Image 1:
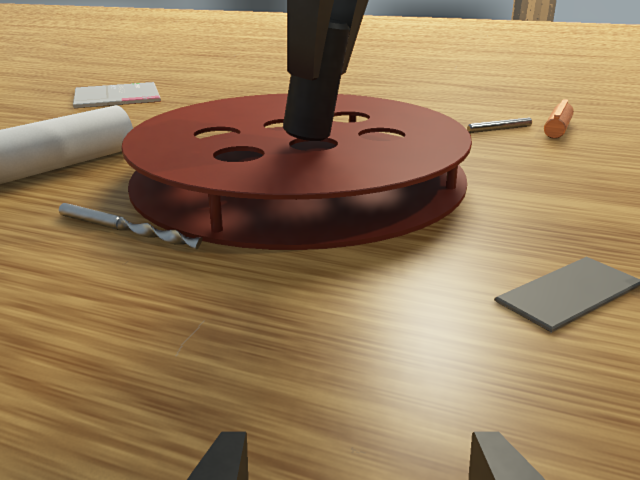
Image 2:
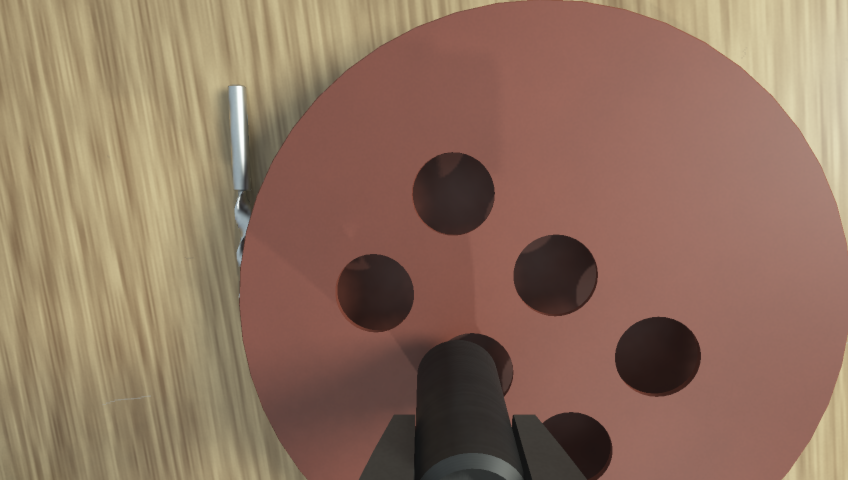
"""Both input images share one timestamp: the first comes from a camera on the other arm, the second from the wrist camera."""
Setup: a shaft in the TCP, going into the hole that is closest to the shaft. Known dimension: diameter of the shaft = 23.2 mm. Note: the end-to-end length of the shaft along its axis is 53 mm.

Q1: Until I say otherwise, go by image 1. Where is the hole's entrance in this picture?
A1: [313, 143]
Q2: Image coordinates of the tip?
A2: [305, 134]
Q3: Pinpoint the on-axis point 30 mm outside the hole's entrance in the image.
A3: [313, 81]
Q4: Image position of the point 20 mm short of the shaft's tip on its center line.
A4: [312, 93]
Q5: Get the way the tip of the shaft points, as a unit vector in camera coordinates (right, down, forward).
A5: [-0.17, 0.89, 0.42]
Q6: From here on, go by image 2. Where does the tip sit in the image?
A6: [456, 372]
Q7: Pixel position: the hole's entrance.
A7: [473, 371]
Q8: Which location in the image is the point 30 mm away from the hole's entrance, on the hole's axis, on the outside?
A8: [472, 416]
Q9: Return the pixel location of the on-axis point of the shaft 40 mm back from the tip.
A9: [467, 464]
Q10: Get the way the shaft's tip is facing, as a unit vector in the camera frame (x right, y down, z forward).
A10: [0.00, -0.27, 0.96]
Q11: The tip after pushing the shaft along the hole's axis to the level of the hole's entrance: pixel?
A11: [457, 366]
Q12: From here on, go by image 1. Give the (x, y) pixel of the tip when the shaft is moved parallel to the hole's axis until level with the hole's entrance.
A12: [306, 145]
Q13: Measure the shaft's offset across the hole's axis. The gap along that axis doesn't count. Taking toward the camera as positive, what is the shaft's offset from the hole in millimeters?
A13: 3.4 mm
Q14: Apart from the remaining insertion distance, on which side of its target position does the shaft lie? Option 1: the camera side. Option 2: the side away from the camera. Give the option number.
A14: 1
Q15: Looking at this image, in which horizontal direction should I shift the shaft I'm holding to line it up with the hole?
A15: To the right.
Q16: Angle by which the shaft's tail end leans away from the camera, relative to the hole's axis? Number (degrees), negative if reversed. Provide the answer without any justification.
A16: 1
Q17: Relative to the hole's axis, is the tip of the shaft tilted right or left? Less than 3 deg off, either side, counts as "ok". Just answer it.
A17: left
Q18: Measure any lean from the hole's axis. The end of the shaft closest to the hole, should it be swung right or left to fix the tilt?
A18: It should be swung right.
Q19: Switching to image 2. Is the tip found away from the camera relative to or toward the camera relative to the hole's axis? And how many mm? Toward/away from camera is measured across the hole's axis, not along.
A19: toward, 1.4 mm
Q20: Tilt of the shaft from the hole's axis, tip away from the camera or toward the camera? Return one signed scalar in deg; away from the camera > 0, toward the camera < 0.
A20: -8
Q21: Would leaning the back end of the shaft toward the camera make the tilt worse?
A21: No
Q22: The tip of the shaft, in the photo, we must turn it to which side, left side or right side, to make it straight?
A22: right
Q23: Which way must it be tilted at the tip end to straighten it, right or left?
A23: right
